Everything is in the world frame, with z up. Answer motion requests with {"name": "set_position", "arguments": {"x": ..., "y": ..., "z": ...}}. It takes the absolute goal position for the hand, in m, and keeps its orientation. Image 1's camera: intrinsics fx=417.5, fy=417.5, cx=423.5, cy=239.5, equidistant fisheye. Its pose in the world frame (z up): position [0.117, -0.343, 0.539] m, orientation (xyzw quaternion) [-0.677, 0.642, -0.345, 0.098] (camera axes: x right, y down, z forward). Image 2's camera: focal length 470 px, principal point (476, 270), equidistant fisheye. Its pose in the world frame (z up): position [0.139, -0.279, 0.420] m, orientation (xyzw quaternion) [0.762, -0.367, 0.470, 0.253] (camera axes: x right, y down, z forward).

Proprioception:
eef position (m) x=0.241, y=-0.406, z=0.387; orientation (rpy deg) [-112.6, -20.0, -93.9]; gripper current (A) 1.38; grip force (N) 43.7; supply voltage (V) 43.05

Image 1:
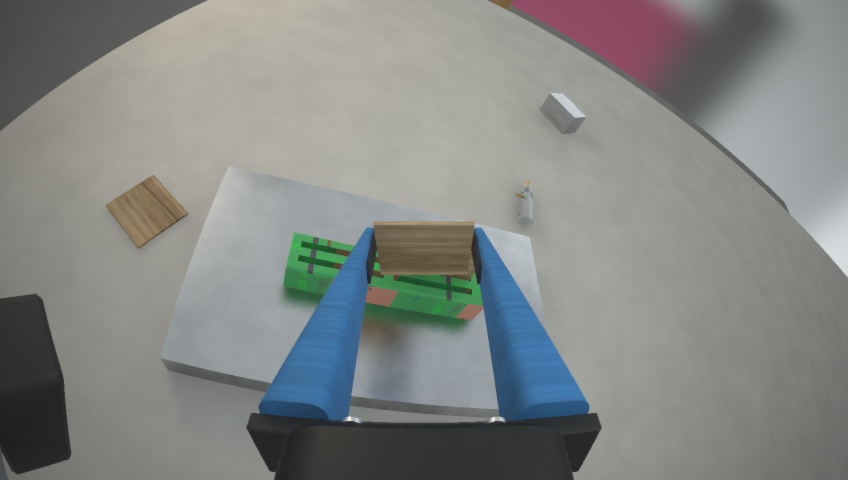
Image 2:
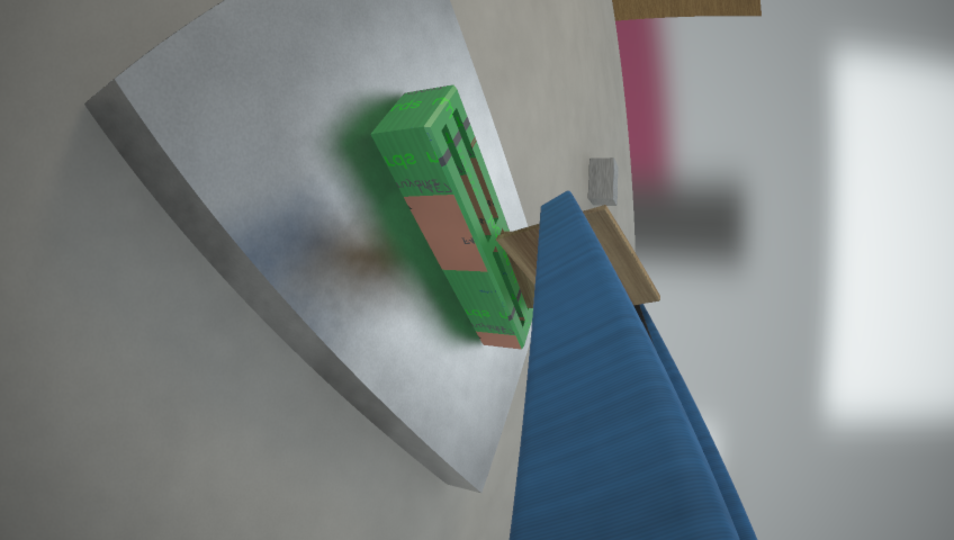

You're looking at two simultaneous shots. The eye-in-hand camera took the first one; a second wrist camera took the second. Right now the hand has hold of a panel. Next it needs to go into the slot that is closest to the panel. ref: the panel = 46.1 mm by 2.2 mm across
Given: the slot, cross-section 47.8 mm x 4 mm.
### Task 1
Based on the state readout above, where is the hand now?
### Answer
x=0.241, y=-0.406, z=0.387

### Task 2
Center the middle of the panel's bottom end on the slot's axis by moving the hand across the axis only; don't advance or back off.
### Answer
{"name": "set_position", "arguments": {"x": 0.242, "y": -0.416, "z": 0.387}}
